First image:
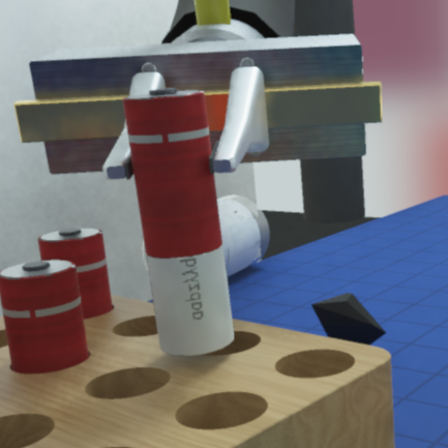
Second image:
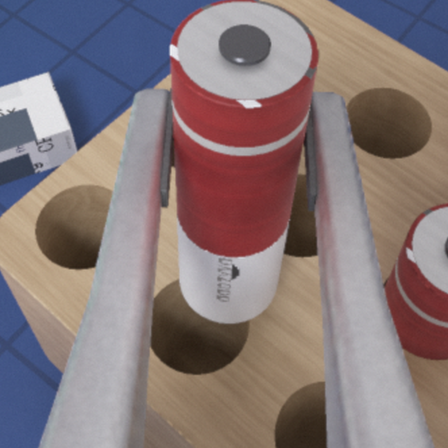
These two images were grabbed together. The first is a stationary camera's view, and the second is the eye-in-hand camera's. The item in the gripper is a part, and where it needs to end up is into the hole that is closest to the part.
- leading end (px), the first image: (197, 342)
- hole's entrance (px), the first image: (224, 342)
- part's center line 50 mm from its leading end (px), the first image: (173, 169)
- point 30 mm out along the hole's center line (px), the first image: (214, 244)
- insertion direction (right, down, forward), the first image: [0.05, 0.97, 0.25]
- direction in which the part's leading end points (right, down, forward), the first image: [0.07, 0.96, 0.29]
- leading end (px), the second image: (228, 278)
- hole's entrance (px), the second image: (197, 323)
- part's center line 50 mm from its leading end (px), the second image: (238, 135)
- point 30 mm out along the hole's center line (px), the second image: (193, 259)
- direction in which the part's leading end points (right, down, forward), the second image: [-0.02, 0.59, 0.81]
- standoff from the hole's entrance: 4 mm
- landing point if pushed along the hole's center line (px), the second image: (228, 285)
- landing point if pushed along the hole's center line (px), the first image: (198, 354)
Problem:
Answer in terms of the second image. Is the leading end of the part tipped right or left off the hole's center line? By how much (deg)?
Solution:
left, 1°
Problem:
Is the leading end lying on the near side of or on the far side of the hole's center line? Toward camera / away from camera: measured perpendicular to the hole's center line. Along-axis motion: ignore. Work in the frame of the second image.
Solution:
far side
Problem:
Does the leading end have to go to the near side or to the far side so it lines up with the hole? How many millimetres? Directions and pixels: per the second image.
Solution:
near side, 9 mm
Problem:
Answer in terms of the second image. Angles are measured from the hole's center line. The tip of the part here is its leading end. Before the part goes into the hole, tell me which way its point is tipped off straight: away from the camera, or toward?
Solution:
Toward
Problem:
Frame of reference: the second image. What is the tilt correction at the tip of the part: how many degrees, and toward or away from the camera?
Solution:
2° away from the camera
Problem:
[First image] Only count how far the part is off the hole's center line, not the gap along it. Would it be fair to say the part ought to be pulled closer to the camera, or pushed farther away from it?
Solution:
pushed
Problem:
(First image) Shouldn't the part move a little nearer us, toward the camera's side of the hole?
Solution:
No
